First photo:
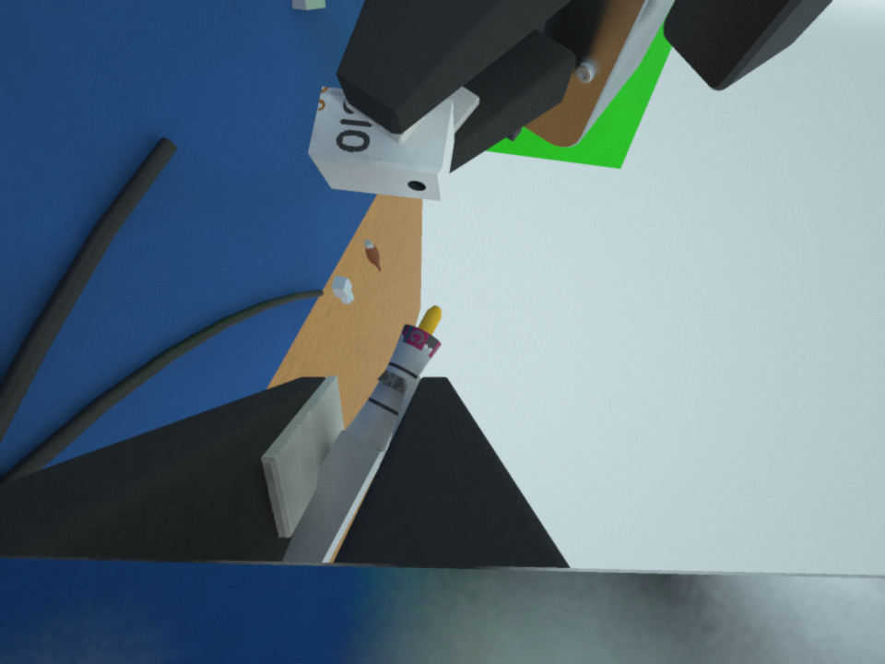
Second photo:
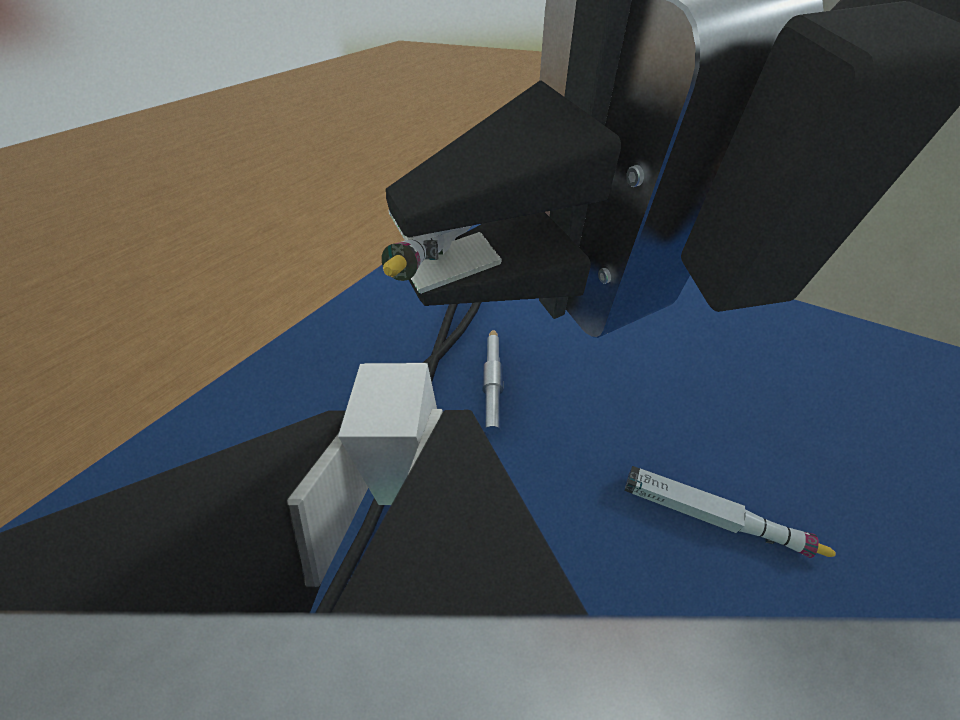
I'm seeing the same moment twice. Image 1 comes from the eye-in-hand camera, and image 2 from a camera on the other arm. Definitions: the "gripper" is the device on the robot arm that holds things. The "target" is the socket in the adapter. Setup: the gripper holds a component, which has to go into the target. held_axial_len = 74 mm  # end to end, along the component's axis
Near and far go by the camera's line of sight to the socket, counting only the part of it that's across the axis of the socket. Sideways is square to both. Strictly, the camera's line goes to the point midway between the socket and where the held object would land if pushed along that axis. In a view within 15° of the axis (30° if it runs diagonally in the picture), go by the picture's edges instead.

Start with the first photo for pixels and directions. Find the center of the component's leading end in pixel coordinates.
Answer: (437, 307)
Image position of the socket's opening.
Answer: (416, 186)
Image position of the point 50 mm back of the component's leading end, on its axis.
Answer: (312, 537)
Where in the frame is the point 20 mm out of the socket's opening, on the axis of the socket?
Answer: (401, 275)
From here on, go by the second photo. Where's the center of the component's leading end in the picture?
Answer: (387, 271)
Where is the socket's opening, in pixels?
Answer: (400, 379)
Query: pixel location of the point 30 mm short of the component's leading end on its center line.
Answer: (428, 240)
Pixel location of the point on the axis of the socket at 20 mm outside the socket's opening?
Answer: (414, 311)
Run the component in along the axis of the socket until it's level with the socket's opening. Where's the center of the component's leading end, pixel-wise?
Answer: (362, 352)
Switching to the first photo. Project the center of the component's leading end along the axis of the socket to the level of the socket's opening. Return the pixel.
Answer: (453, 202)
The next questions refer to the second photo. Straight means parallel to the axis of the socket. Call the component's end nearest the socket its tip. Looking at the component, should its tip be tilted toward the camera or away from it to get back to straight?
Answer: away
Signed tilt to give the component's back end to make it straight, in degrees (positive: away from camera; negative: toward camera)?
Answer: -14°
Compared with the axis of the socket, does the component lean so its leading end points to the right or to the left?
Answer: left
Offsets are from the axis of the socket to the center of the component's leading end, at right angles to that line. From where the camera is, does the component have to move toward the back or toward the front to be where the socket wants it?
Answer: back
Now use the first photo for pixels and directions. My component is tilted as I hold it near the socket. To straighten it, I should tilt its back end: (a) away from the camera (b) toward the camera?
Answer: a
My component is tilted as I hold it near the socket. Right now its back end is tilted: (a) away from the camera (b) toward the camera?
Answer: b
